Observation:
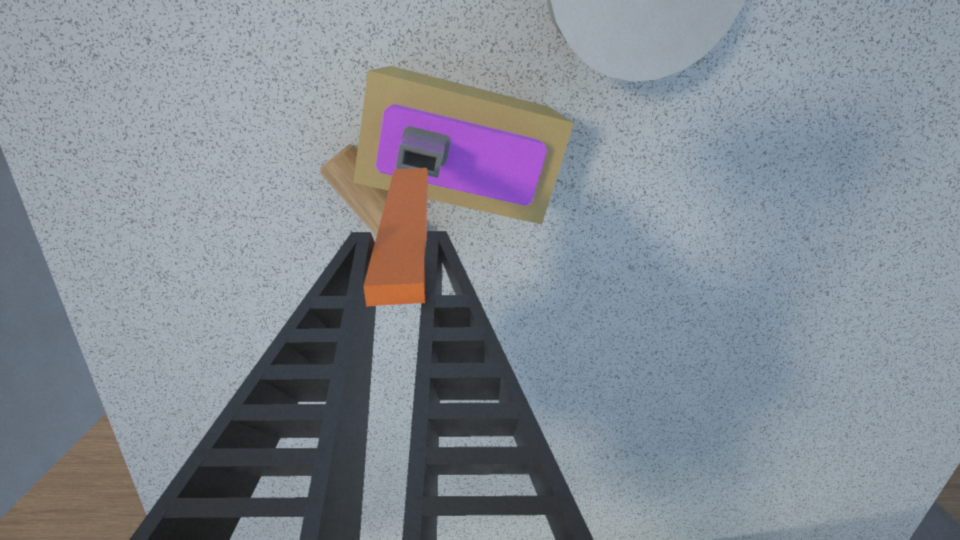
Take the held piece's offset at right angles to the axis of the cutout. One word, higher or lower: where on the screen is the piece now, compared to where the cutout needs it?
lower

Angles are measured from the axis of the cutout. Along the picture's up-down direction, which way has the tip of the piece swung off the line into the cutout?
Upward

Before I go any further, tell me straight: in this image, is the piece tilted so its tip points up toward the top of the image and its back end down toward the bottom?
Yes

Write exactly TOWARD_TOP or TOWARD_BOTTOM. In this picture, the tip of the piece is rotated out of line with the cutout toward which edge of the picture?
TOWARD_TOP

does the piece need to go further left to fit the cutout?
no

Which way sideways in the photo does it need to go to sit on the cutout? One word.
right

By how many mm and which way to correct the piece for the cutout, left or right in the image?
2 mm right

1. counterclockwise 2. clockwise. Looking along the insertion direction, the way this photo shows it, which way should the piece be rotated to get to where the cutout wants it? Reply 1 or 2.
2

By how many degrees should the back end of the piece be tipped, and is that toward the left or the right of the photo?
3.5°, toward the left.
